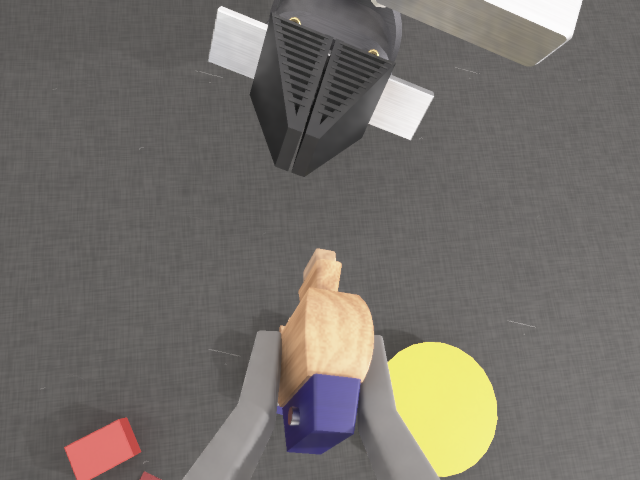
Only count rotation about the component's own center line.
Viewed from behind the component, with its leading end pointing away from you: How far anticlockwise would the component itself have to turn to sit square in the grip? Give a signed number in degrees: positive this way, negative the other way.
+17

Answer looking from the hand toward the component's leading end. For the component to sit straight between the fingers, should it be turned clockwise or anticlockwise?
anticlockwise
